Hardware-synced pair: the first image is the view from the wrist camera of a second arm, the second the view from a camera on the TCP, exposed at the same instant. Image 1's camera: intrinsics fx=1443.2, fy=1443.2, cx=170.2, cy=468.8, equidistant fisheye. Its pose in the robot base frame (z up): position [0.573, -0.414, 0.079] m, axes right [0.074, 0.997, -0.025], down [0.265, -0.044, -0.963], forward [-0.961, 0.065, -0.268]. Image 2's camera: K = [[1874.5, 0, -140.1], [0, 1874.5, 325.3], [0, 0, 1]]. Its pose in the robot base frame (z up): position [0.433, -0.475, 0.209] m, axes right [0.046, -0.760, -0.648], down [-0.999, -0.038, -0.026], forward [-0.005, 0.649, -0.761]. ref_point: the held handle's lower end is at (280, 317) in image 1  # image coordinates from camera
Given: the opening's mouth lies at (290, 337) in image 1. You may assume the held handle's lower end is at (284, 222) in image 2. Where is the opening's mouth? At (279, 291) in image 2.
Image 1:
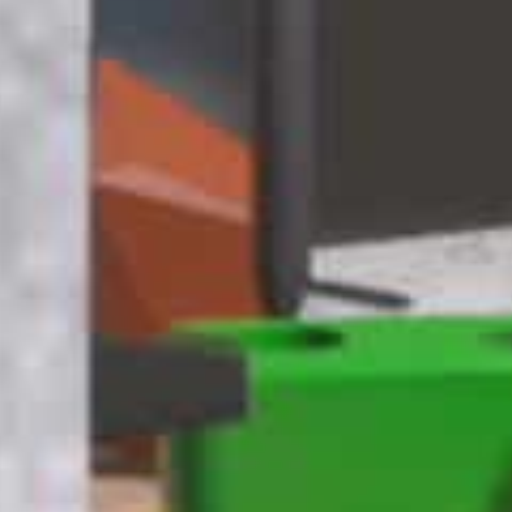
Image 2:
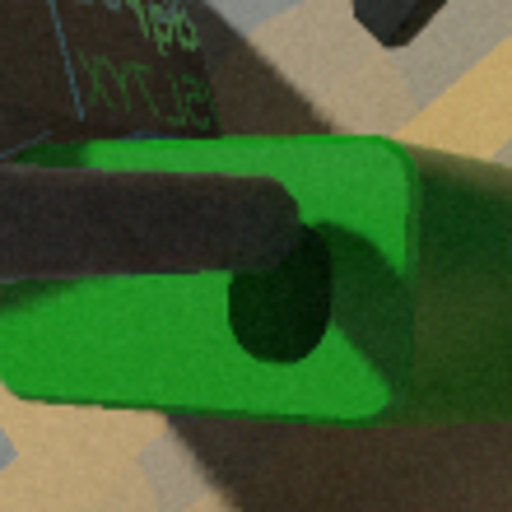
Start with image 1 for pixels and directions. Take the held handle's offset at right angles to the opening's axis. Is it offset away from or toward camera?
Toward
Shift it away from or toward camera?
Away
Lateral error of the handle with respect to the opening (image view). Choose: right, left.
Left
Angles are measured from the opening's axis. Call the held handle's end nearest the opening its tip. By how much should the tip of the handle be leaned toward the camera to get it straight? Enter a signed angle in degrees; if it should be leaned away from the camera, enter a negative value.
-4°
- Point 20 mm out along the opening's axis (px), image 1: (287, 129)
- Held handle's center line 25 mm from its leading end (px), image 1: (280, 44)
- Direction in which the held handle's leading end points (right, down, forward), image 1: [0.00, 0.98, 0.20]
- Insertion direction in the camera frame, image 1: [0.03, 0.96, 0.27]
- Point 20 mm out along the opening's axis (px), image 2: (164, 281)
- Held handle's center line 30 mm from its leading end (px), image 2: (91, 223)
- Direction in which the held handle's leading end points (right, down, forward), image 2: [0.67, -0.04, 0.74]
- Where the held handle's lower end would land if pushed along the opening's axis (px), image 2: (300, 225)
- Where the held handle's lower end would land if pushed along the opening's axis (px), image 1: (280, 350)
